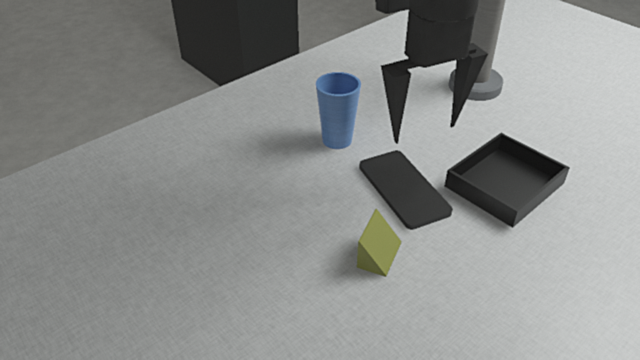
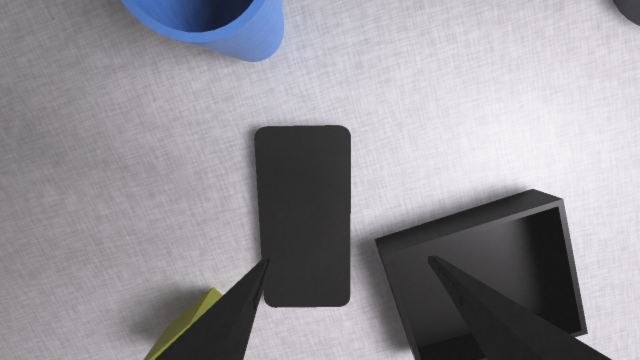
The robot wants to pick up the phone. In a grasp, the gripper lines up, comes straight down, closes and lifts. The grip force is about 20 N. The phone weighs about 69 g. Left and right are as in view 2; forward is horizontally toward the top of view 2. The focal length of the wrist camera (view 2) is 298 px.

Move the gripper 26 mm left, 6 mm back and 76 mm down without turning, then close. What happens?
It's held firmly, and lifts cleanly.
